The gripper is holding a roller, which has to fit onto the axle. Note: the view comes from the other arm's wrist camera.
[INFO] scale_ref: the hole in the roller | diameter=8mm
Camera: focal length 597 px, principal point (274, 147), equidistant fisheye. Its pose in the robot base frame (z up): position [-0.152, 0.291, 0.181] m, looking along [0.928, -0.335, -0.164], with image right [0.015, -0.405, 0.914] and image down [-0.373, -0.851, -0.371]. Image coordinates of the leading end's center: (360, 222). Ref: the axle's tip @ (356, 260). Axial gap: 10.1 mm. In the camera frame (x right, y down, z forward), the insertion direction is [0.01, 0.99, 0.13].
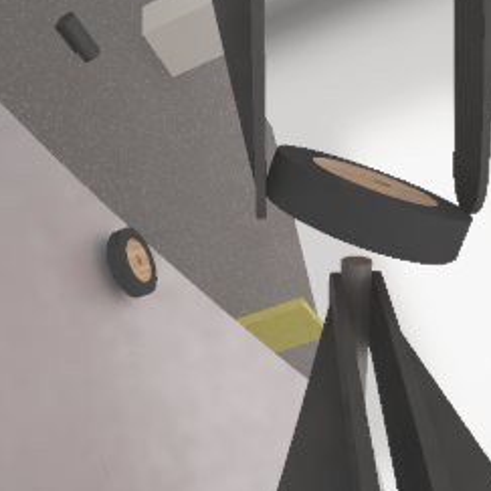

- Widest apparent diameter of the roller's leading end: 206 px
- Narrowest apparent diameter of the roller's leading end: 42 px
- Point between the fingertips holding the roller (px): (367, 214)
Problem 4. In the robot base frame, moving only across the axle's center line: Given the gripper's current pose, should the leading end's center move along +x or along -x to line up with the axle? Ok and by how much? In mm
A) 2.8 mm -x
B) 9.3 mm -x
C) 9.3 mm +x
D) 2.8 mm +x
D
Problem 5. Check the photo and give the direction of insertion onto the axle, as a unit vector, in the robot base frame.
[-0.24, -0.89, -0.38]
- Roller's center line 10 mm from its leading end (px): (375, 182)
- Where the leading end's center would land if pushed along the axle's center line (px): (359, 264)
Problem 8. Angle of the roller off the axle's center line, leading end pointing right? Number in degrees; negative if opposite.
-19
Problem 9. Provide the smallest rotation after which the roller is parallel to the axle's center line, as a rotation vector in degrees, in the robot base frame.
[-19, 4, 2]
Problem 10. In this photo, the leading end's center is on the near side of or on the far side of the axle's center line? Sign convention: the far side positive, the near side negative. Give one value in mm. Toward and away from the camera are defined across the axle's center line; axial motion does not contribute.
-2.8
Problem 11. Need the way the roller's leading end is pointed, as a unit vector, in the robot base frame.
[-0.23, -0.71, -0.66]
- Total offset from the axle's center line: 2.9 mm
